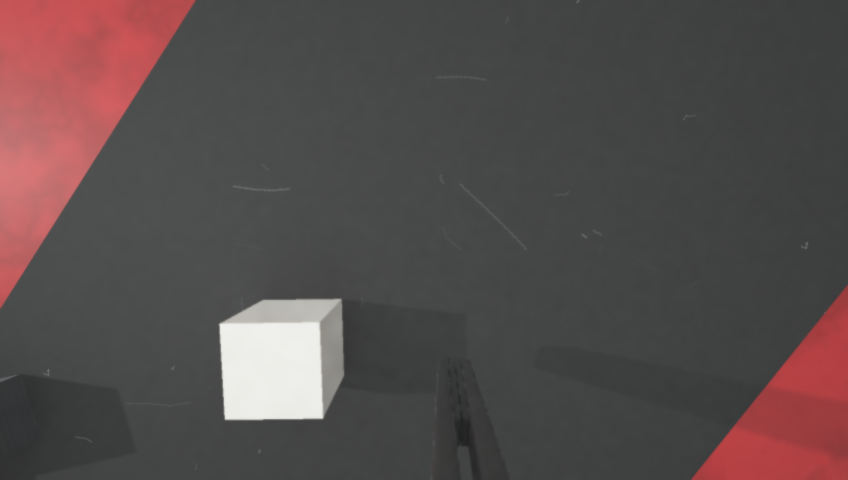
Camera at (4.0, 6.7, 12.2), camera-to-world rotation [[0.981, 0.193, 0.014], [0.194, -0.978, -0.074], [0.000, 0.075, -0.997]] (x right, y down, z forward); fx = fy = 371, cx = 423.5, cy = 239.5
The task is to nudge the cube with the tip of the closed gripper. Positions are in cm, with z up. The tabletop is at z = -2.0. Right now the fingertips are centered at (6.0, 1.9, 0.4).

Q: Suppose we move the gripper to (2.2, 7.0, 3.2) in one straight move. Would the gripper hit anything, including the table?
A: No.

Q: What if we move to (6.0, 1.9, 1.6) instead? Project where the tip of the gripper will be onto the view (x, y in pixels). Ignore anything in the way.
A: (457, 385)

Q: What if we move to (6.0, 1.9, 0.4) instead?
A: (456, 368)

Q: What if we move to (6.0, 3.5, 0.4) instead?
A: (463, 321)

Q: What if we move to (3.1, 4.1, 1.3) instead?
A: (376, 292)
